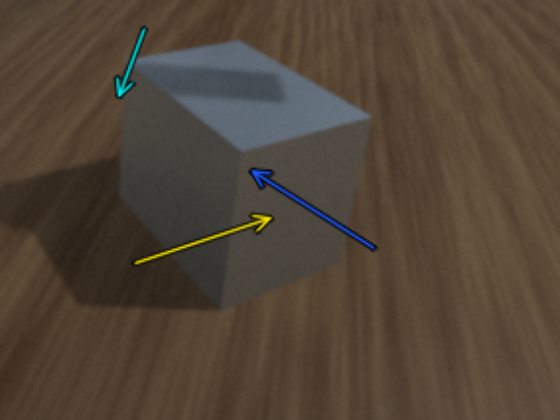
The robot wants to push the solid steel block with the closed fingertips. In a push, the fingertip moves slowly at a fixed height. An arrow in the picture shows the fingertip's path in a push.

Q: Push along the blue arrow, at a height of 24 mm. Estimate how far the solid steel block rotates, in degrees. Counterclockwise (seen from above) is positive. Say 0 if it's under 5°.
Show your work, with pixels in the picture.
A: The push goes from (373, 248) to (253, 171).
In the picture, it goes mostly left.
The center of mass is at (230, 160). Projected to the push's height, it's at (231, 156).
The push's line passes through the center of mass.
Pushing left, through the center of mass, slides it with almost no turn.
Answer: 0
